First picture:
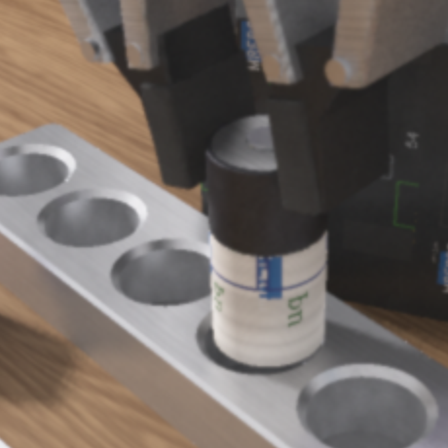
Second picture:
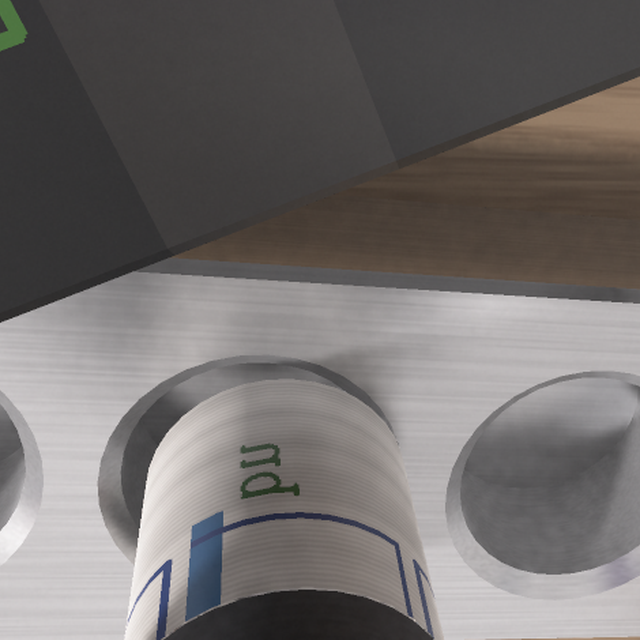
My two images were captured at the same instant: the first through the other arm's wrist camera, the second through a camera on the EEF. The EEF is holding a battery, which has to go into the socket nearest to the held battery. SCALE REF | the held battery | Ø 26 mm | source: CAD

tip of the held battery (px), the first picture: x=268, y=333
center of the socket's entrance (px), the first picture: x=260, y=334
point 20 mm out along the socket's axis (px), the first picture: x=259, y=264
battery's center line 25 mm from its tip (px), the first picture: x=268, y=243
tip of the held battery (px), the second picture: x=278, y=487
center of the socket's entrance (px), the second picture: x=254, y=485
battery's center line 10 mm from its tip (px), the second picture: x=281, y=551
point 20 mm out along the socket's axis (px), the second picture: x=256, y=624
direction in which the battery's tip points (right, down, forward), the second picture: [-0.20, -0.39, 0.90]
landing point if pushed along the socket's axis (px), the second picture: x=278, y=479
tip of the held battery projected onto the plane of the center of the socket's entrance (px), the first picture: x=268, y=337
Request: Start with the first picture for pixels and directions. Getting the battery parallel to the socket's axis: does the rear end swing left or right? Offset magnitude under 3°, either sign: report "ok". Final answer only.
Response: ok
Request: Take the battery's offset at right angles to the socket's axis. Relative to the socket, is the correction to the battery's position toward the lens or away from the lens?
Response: Away from the lens
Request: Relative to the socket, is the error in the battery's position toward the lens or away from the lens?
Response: Toward the lens
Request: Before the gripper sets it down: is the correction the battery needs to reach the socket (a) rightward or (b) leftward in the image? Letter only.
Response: b
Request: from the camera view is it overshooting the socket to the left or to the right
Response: to the right
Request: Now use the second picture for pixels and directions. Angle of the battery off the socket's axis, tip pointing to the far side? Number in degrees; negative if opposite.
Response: 0
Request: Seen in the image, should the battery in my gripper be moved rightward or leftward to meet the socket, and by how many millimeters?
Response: Leftward, 2.4 mm
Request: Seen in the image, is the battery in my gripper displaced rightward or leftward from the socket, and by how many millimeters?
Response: Rightward, 2.4 mm
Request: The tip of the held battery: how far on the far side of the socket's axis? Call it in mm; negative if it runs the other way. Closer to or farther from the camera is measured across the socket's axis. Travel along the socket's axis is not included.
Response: -0.5
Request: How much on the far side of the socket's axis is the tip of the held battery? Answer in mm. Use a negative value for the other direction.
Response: -0.5
